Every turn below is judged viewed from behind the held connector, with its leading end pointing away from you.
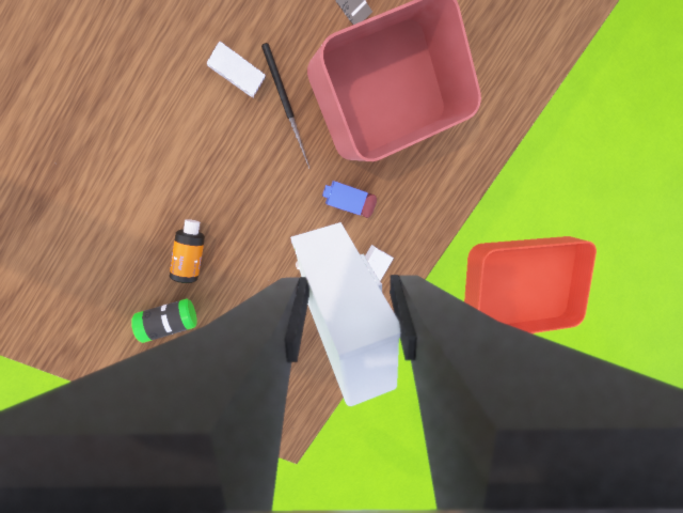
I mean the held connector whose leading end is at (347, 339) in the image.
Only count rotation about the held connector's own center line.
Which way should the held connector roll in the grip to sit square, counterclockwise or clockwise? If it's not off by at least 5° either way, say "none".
Clockwise

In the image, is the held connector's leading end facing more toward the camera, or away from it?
Away
